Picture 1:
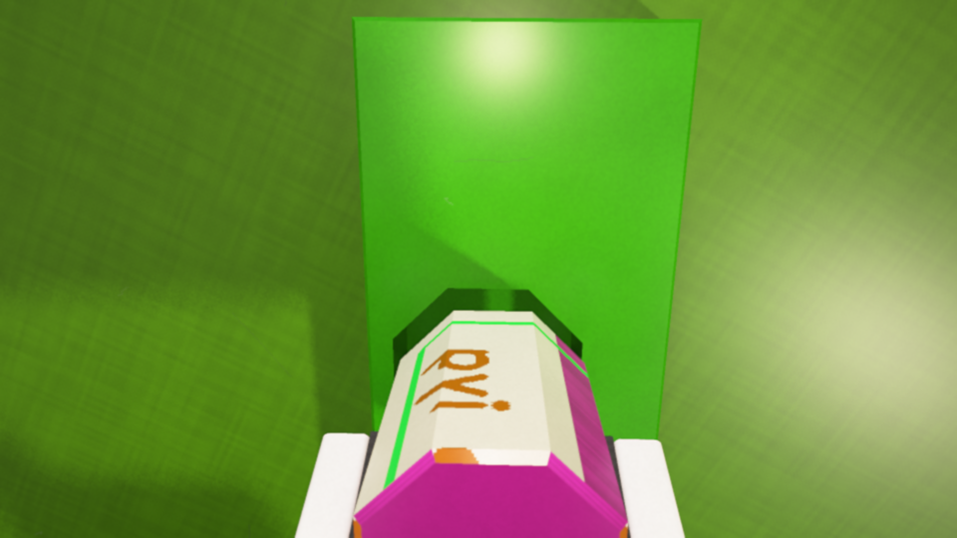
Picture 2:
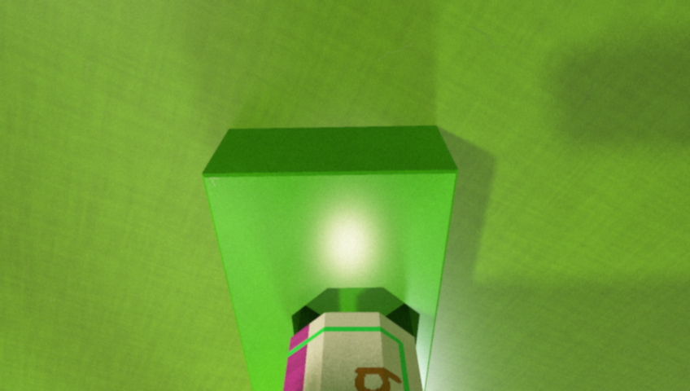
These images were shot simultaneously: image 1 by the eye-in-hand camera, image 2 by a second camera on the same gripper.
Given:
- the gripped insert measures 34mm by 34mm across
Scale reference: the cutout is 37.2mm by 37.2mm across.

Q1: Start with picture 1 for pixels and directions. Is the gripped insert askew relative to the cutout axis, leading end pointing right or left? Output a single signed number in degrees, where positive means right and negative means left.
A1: 0

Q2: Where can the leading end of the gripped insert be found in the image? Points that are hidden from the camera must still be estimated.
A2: [491, 391]

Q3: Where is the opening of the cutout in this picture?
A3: [486, 376]

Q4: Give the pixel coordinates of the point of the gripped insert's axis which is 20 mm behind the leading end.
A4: [491, 452]

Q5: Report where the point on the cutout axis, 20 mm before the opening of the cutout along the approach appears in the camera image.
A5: [484, 431]

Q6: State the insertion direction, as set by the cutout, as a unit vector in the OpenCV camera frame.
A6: [0.03, -0.32, 0.95]

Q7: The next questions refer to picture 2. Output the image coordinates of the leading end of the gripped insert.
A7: [352, 350]

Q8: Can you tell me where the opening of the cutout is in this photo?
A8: [355, 332]

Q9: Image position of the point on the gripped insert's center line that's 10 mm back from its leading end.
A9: [352, 382]

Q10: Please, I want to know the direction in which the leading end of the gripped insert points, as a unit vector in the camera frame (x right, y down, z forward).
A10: [0.01, -0.53, 0.85]

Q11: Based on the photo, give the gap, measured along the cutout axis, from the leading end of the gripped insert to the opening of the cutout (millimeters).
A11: 6

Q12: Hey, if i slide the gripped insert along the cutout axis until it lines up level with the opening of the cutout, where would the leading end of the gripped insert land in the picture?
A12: [352, 332]

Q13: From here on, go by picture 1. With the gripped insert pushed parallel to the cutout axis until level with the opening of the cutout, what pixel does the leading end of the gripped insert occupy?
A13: [492, 376]

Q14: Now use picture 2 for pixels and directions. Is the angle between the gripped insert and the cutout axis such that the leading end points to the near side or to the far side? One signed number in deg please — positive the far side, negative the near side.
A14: 0

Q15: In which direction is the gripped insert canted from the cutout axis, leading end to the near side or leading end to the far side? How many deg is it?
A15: 0°
